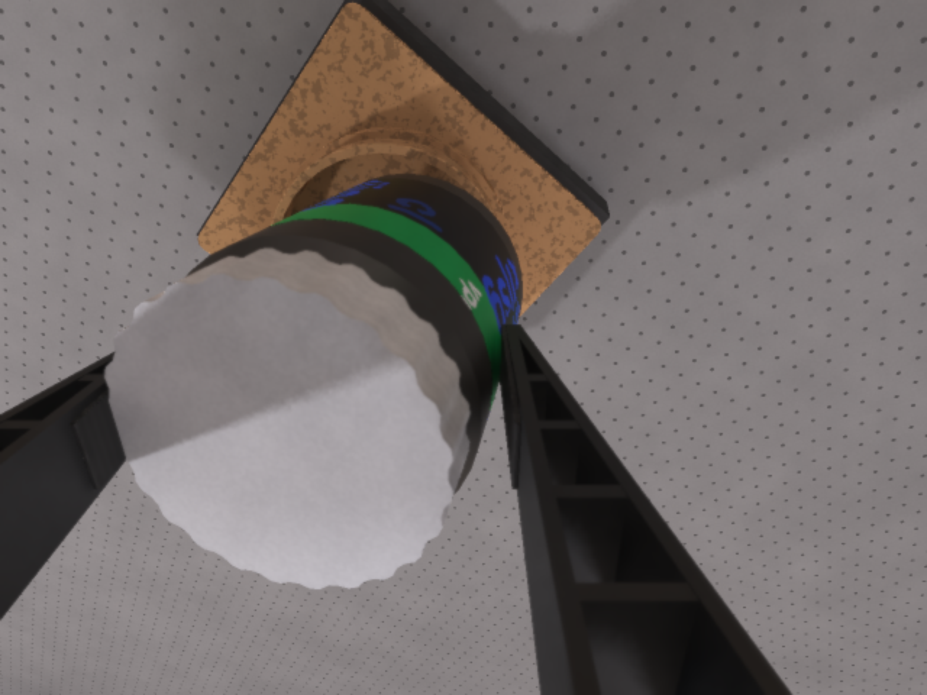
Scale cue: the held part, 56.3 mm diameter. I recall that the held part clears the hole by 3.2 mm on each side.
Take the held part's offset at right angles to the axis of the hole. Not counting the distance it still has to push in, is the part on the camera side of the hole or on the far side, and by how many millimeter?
On the camera side, 4 mm.
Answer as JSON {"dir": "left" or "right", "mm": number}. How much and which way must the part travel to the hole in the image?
{"dir": "left", "mm": 9}
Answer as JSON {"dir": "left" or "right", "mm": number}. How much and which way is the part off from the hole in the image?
{"dir": "right", "mm": 9}
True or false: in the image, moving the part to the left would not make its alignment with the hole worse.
True
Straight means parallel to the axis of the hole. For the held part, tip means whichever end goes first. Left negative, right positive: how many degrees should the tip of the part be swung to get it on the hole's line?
-11°
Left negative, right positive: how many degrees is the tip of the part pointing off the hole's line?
11°
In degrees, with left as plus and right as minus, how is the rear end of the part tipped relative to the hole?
+11°
